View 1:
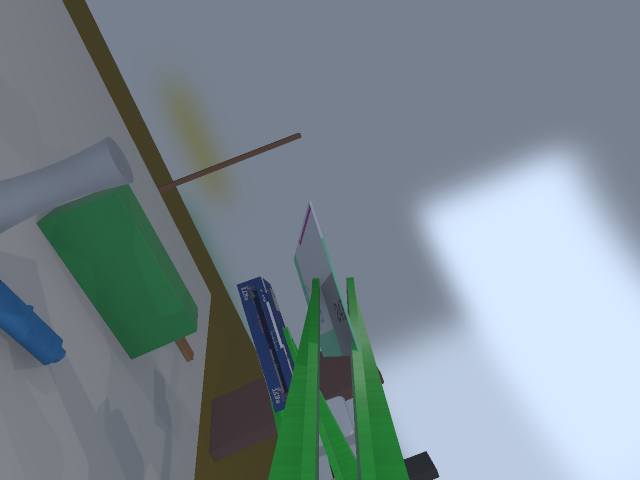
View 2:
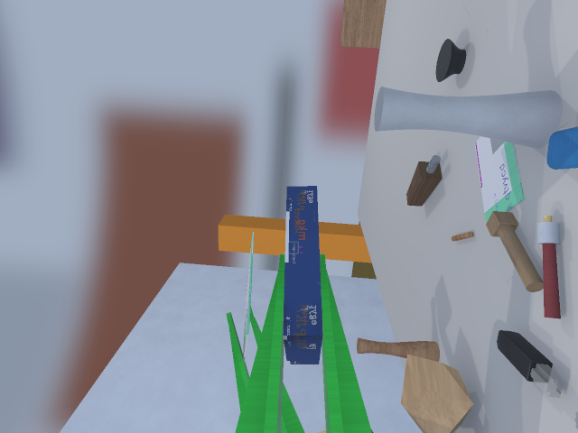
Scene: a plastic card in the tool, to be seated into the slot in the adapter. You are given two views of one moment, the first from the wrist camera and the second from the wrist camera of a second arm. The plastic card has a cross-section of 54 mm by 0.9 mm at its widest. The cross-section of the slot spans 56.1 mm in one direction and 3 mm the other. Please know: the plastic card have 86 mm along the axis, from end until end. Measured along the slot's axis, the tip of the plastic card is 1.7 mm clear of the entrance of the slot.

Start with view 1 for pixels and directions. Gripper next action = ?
Tilt the plastic card's tail end 9 degrees left and 3 degrees toward the bottom of the picture, pivoting on its tip. Move the plastic card 20.9 mm left and 17.6 mm toward the bottom of the picture. Then guide it straight in.

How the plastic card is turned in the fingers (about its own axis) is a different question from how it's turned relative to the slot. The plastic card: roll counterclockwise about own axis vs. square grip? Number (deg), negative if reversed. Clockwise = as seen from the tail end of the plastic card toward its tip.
17
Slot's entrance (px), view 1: (269, 340)
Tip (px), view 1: (308, 306)
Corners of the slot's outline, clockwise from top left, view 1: (251, 291), (256, 289), (288, 392), (283, 394)
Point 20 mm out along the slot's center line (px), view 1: (262, 340)
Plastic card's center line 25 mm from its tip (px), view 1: (313, 300)
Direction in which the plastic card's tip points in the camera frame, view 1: [-0.12, 0.28, 0.95]
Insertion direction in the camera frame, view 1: [0.03, 0.23, 0.97]
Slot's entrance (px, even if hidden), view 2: (300, 290)
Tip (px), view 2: (251, 275)
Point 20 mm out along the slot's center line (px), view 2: (300, 306)
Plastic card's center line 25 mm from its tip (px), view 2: (249, 294)
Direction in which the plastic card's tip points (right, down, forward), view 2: [0.14, -0.57, -0.81]
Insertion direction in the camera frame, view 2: [-0.03, -0.58, -0.81]
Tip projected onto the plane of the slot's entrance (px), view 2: (250, 273)
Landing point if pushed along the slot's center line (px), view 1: (308, 306)
